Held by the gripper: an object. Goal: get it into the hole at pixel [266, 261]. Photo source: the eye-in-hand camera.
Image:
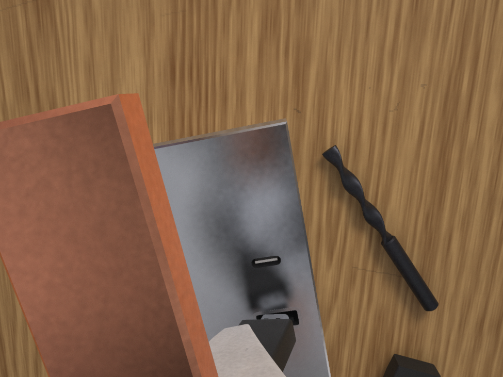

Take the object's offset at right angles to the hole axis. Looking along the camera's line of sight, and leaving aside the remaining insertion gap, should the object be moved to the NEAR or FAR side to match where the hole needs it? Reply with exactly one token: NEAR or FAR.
NEAR

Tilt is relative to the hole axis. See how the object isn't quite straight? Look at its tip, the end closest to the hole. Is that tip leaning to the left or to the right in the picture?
Right

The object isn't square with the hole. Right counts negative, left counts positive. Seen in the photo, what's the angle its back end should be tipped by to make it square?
-16°

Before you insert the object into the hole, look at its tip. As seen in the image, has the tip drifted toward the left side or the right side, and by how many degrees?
The right side, 16 degrees

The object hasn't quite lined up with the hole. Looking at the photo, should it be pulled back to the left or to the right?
It should be pulled back to the left.

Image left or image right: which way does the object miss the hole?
Image right
